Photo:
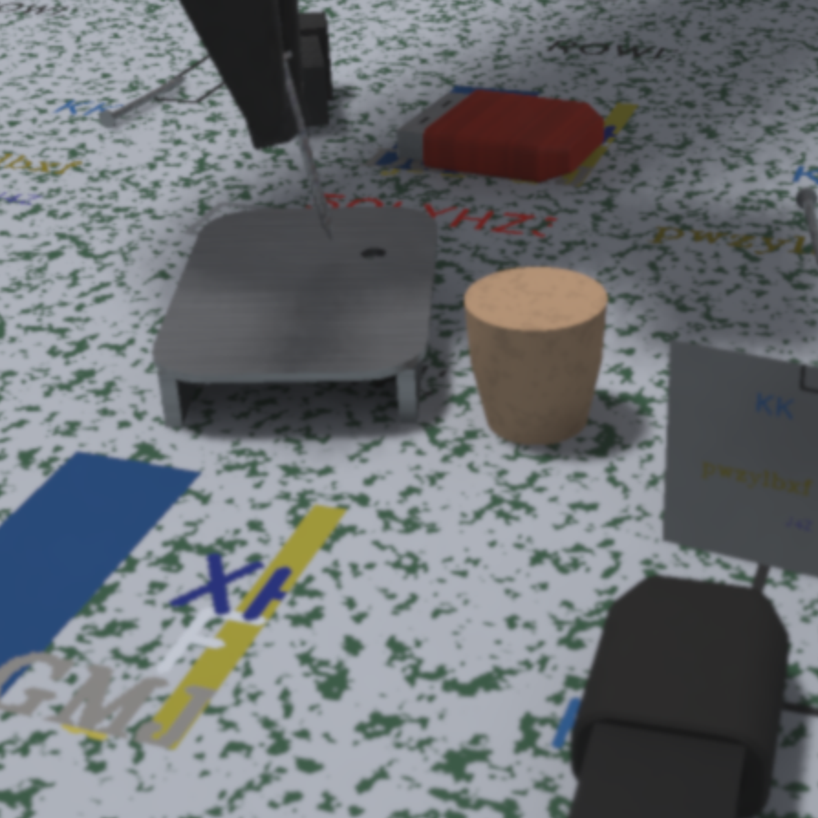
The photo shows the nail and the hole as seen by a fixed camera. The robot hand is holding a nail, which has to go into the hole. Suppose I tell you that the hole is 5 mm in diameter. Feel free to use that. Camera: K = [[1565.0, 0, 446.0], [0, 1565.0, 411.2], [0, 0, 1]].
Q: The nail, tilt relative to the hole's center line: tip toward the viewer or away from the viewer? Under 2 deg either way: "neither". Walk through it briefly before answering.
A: If it were straight, the nail would be seen about 66° from end-on
It's seen about 79° from end-on
Its rear end leans 79 - 66 = 13° away from the viewer, so its tip points toward the viewer
Answer: Toward
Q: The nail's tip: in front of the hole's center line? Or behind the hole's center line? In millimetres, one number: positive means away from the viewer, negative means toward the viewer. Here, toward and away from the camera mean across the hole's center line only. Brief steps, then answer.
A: Tip at (331, 240), hole at (373, 253)
Gap along the axis ≈ 2.7 mm
Pushed straight in, it lands at (332, 253)
Its miss has a component of 2.7 px away from the viewer
Scale that way ≈ 2.15 px/mm
Offset = 2.7 / 2.15 = 1.3 mm
Answer: 1.3
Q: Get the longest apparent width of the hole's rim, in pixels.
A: 26
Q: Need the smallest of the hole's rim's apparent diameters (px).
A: 11
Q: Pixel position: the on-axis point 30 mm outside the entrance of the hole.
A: (363, 103)
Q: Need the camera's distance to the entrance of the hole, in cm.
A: 30.3 cm
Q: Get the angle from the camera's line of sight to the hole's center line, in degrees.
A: 66
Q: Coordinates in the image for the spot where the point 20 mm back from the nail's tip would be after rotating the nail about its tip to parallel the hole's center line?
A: (323, 141)
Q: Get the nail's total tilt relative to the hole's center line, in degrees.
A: 17
